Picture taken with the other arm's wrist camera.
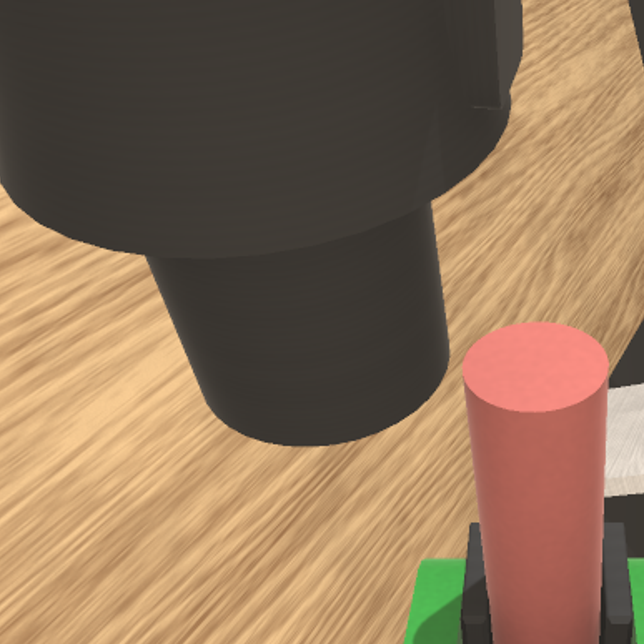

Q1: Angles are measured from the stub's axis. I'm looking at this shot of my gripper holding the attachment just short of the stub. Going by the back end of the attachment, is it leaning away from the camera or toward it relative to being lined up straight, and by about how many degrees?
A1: Toward the camera, 3°
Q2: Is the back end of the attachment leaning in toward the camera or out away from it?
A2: toward
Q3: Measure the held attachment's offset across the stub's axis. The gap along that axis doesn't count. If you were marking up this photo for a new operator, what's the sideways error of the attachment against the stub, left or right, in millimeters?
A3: Left, 13.6 mm
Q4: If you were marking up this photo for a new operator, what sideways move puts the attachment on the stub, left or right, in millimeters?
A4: Right, 13.6 mm
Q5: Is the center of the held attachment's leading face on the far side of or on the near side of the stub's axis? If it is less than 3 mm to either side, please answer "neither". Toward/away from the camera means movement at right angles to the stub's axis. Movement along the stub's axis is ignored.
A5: Near side
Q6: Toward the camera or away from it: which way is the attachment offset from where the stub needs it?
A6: Toward
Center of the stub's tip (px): [535, 364]
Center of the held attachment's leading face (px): [327, 362]
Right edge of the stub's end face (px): [607, 356]
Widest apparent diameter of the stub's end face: 146 px
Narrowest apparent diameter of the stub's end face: 90 px
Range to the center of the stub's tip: 6.8 cm
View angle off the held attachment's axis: 52°
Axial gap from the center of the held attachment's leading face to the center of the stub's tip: 5.7 mm
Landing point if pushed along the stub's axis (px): [344, 433]
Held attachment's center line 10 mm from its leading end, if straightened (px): [288, 207]
